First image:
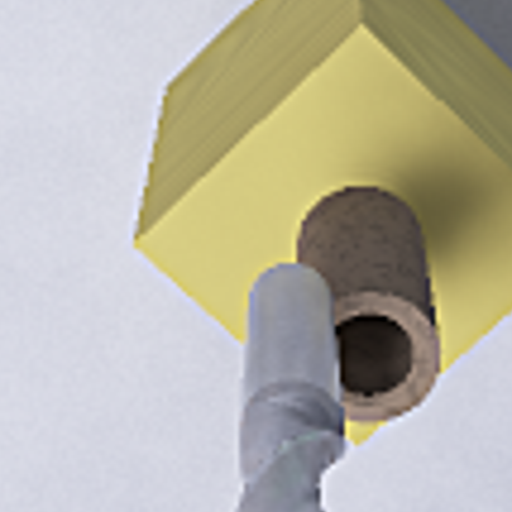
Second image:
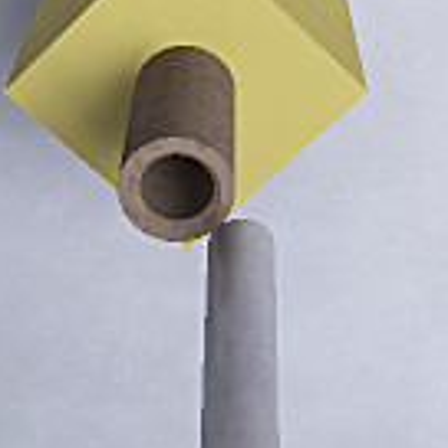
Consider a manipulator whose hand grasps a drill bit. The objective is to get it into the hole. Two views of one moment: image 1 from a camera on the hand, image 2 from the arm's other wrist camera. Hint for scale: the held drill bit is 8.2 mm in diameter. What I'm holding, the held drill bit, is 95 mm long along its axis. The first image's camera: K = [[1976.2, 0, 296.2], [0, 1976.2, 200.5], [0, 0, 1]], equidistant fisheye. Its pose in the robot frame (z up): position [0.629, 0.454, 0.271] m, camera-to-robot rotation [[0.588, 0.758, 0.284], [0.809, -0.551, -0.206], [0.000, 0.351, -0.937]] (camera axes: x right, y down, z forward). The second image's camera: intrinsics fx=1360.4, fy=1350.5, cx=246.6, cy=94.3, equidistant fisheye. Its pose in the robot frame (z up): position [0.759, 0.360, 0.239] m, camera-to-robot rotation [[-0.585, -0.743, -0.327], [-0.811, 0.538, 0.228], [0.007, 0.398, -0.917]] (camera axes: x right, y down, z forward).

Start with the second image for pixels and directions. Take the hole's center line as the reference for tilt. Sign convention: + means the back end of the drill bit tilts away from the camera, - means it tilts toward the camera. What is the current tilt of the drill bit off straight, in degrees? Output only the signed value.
+10

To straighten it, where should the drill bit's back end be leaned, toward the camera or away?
It should be leaned toward the camera.

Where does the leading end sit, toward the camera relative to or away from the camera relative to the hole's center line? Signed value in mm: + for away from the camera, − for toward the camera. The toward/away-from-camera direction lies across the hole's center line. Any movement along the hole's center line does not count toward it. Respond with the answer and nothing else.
6

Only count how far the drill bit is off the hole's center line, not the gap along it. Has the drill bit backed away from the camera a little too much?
Yes

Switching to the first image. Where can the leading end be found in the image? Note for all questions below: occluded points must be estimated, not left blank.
[290, 301]

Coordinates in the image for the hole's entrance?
[369, 358]

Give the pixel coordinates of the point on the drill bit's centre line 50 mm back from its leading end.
[292, 463]

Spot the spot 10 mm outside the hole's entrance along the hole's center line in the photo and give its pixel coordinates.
[372, 403]

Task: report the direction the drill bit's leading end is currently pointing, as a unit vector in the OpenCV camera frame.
[-0.01, -0.19, 0.98]

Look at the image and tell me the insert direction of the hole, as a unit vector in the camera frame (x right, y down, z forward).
[0.00, -0.35, 0.94]

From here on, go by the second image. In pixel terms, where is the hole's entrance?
[176, 190]

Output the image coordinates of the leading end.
[241, 240]

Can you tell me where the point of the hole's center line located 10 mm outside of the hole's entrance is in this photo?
[173, 230]

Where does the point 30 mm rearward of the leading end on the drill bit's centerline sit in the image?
[240, 416]

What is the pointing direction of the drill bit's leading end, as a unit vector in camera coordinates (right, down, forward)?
[0.00, -0.55, 0.84]

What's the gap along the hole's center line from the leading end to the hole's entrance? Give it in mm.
1 mm

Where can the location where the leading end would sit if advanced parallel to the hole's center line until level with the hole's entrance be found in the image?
[241, 237]

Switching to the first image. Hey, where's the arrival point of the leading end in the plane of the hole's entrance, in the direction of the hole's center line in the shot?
[290, 298]
